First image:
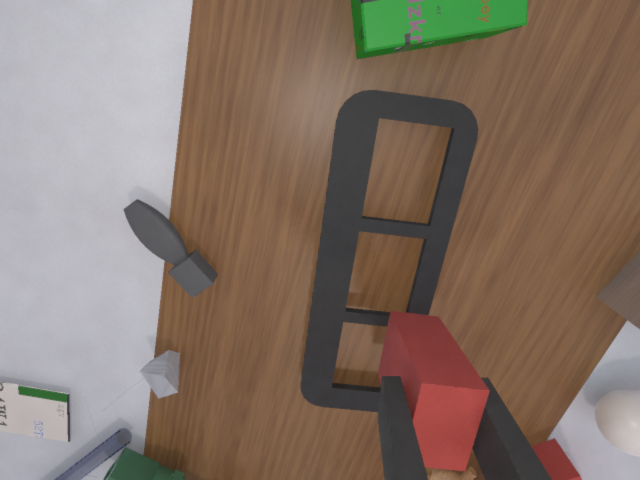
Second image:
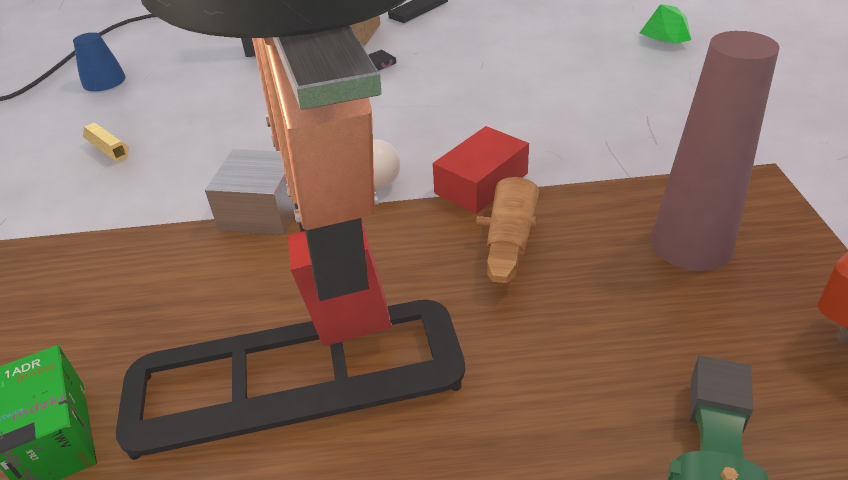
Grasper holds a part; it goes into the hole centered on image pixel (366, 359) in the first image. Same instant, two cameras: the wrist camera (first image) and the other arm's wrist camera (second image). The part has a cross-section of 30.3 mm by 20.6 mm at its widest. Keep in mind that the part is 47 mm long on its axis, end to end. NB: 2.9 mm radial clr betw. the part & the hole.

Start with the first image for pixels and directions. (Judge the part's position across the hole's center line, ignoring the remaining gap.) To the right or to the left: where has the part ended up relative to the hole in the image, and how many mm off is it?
To the right, 19 mm
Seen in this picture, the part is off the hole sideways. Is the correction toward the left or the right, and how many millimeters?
Toward the left, 19 mm
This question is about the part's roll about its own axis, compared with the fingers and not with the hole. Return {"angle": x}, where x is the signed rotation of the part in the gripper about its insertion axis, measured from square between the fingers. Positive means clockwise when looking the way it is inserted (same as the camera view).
{"angle": 7}
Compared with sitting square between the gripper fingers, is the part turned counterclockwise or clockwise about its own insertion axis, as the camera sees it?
Clockwise
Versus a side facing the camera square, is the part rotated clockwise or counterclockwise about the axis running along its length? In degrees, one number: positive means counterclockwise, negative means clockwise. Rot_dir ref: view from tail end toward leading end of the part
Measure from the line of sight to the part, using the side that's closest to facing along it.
-32
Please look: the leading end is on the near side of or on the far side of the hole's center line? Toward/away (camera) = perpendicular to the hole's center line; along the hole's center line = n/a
Near side
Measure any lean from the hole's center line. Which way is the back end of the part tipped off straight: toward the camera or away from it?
The back end is tipped toward the camera.
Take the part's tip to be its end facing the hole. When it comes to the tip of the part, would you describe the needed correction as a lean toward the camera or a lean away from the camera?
Toward
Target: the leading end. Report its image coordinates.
(407, 345)
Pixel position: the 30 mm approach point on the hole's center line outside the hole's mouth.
(376, 414)
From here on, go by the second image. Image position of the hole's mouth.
(386, 344)
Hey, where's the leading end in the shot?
(354, 320)
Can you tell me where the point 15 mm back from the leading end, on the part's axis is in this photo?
(346, 297)
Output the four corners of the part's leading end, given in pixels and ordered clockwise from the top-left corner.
(319, 312), (384, 294), (392, 328), (323, 346)
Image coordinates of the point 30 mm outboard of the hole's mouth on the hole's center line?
(378, 294)
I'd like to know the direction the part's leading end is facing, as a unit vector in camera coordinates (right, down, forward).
[0.17, 0.73, 0.67]
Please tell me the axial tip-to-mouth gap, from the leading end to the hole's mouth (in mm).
2 mm
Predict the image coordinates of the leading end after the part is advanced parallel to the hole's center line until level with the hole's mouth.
(355, 322)
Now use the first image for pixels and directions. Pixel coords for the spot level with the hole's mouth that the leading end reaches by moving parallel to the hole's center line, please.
(406, 342)
